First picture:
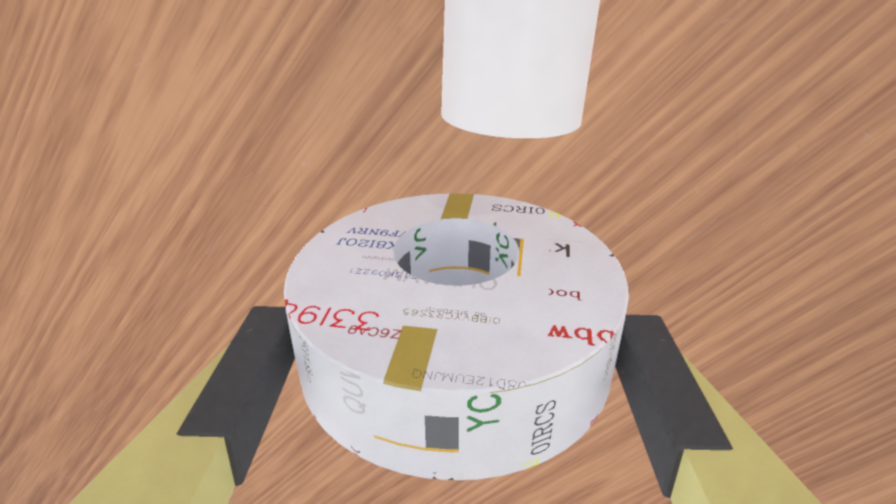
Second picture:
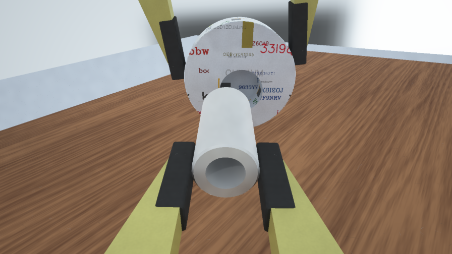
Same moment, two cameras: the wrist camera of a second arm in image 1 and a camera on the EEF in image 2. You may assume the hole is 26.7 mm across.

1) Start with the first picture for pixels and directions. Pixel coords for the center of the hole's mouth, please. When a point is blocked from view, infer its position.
[456, 249]

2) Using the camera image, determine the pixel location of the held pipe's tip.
[510, 116]

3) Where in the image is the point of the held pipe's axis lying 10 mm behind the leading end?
[516, 59]

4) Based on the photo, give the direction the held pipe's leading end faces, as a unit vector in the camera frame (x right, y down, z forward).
[-0.04, 0.87, 0.49]

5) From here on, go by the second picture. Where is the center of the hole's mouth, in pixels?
[241, 91]

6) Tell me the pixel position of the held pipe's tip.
[226, 109]

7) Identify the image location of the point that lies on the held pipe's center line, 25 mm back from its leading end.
[225, 134]

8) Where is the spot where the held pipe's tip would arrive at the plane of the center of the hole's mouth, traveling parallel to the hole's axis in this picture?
[225, 90]

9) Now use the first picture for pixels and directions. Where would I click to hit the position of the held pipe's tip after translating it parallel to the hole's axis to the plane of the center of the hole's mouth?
[502, 254]

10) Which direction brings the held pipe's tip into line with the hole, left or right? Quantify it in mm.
10 mm left

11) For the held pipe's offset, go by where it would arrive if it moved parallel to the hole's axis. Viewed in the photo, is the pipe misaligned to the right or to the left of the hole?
Right

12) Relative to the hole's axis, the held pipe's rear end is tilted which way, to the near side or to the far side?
Far side

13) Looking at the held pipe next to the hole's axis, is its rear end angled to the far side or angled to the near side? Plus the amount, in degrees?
3° to the far side

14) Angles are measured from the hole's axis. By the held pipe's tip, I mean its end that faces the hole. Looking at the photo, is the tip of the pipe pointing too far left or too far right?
It's pointing too far left.

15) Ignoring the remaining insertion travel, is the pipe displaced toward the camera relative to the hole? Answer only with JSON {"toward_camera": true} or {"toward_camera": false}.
{"toward_camera": true}

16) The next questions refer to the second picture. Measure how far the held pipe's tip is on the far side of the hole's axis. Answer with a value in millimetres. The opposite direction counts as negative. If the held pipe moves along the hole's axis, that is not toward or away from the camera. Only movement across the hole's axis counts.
-2

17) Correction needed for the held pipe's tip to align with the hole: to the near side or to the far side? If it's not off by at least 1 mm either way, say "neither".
Far side
